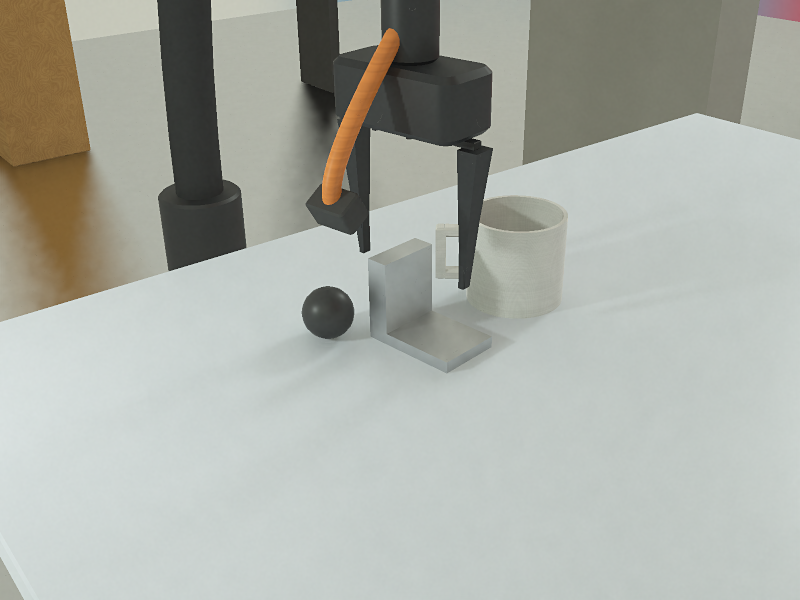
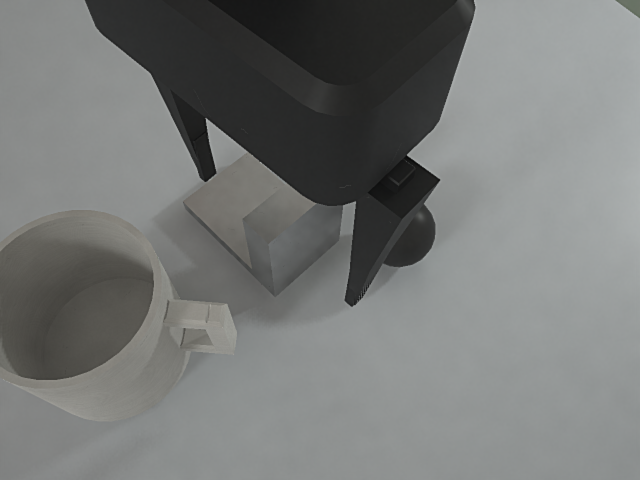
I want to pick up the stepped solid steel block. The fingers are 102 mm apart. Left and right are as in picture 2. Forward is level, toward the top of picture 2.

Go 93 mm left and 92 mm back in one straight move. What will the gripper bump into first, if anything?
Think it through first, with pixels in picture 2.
Path of the gripper's tip: (277, 233) to (64, 410)
Height above the table: 51 mm to 51 mm
After 52 mm, a finger hits the mug at (109, 214).
Answer: The mug
